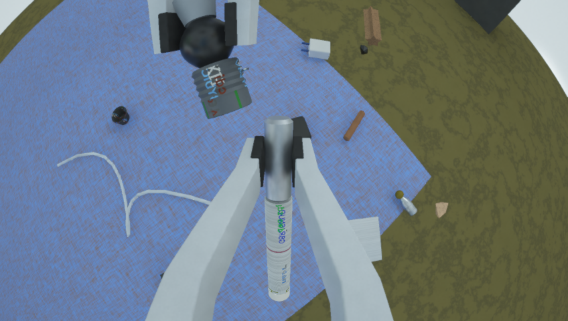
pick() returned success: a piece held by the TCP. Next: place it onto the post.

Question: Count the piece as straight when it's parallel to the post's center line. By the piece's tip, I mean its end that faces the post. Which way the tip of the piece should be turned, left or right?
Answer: It should be turned to the left.
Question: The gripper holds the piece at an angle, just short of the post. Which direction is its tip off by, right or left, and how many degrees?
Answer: Right, 16.8 degrees
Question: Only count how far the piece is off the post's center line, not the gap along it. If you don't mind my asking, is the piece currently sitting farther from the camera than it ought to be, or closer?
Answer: closer
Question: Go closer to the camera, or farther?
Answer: Farther.
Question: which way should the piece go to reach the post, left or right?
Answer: right
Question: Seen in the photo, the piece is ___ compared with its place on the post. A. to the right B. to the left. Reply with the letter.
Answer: B
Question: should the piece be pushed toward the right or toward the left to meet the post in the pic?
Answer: toward the right
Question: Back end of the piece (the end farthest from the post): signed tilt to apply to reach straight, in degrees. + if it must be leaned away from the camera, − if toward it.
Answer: -2.5°
